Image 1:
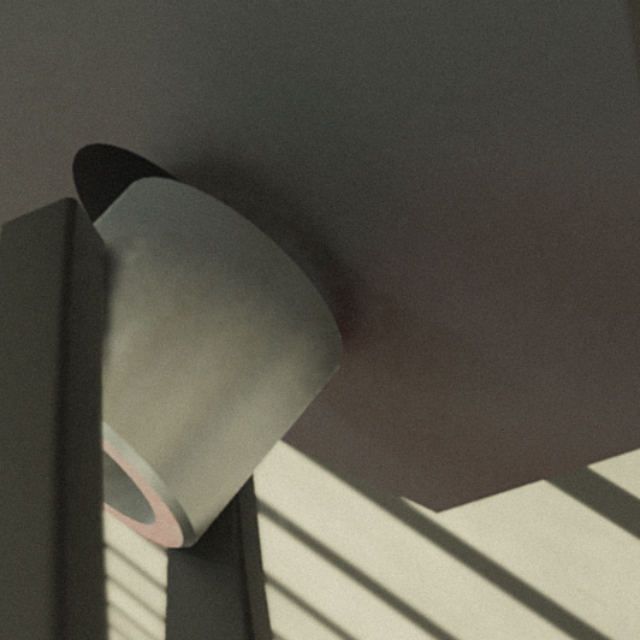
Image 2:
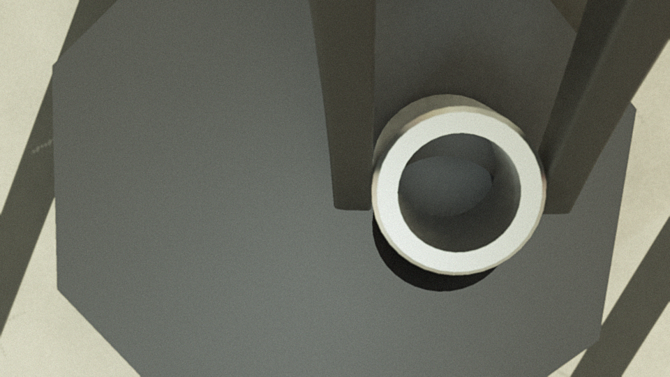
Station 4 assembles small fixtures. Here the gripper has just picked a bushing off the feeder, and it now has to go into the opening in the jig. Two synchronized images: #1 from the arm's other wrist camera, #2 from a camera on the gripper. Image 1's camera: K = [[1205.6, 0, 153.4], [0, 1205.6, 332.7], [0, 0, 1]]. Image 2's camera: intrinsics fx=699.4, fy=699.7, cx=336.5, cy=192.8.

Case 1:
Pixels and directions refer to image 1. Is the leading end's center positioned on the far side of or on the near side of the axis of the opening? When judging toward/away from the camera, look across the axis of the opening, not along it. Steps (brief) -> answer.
Image 1: leading end at [229, 282], opening at [168, 244]
Image 2: leading end at [444, 166], opening at [442, 225]
Let g be the gap along the axis, d the offset away from image 1's camera, and s the offset to the right in image 1
s ≈ 7.0 mm
In image 1 it looks -1.5 mm out along the axis: 0.92 g + 0.39 d - 0.01 s = -1.5
In image 2 it looks -10.2 mm out along the axis: 0.27 g + 0.9 d - 0.34 s = -10.2
Solving: g = 2.4 mm, d = -9.4 mm
Final answer: near side

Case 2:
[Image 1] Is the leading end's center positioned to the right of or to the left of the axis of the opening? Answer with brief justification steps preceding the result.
Leading end at [229, 282], opening at [168, 244]
Gap along the axis ≈ 2.4 mm
Pushed straight in, it lands at [245, 265]
Its miss has a component of 70.2 px right
Scale that way ≈ 10.03 px/mm
Offset = 70.2 / 10.03 = 7.0 mm
Final answer: right

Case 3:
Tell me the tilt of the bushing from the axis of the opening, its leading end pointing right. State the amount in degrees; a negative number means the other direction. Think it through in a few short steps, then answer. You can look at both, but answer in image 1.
Leading end at [229, 282]
10 mm back along its center line: [163, 356]
If it were straight, that would be at [162, 354]
The difference has a component of 1.8 px right
At about 10.78 px/mm, that's 1.8 / 10.78 = 0.2 mm
Its rear end leans asin(0.2 / 10) = 1° that way, so its leading end points left
Final answer: -1

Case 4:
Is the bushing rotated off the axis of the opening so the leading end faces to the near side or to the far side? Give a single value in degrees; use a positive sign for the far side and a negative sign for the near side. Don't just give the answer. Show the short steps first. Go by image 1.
Leading end at [229, 282]
10 mm back along its center line: [163, 356]
If it were straight, that would be at [162, 354]
The difference has a component of 0.6 px to the far side
At about 3.5 px/mm, that's 0.6 / 3.5 = 0.2 mm
Its rear end leans asin(0.2 / 10) = 1° that way, so its leading end points to the near side
Final answer: -1
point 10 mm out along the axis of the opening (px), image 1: [104, 310]
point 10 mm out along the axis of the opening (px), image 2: [446, 240]
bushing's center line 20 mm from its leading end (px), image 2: [457, 190]
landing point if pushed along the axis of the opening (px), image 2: [443, 164]

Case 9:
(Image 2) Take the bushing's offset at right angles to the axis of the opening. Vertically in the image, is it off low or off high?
High
